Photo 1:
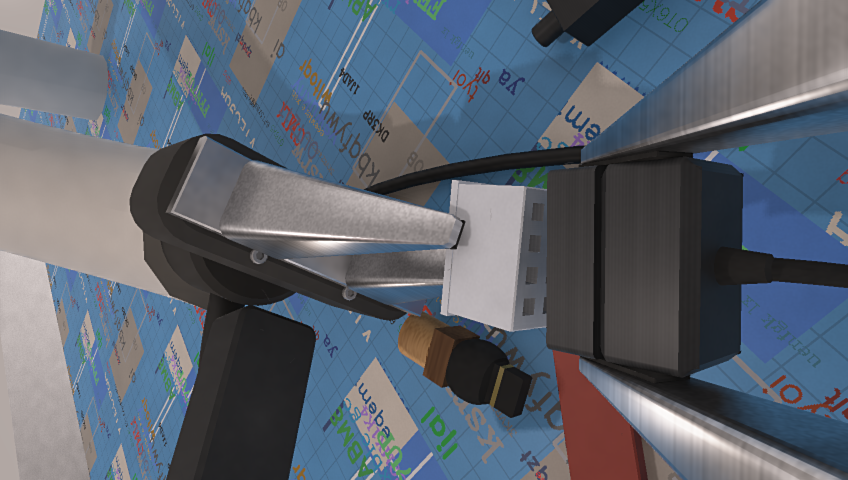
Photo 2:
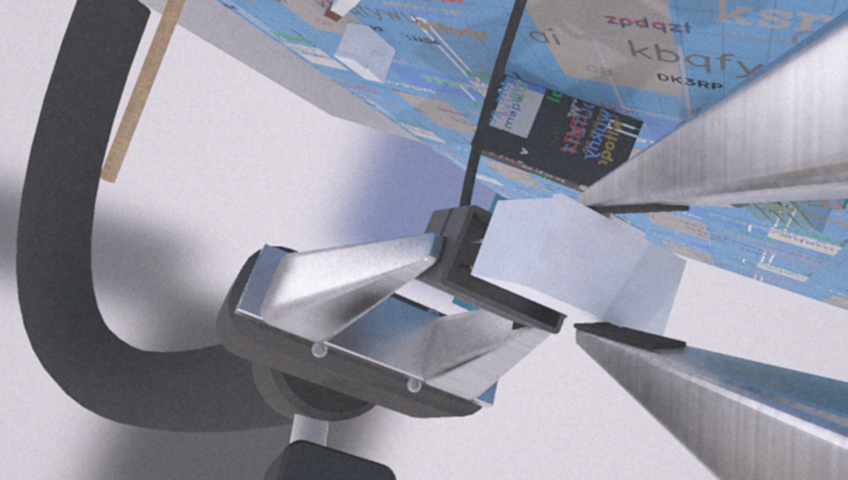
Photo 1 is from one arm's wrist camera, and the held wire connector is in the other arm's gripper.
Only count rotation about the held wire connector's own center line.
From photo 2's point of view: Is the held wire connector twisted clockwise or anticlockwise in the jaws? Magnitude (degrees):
clockwise, 21.1 degrees

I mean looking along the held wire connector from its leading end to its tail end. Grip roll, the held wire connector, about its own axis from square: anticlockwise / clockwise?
anticlockwise

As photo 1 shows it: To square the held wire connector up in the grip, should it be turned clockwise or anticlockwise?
clockwise
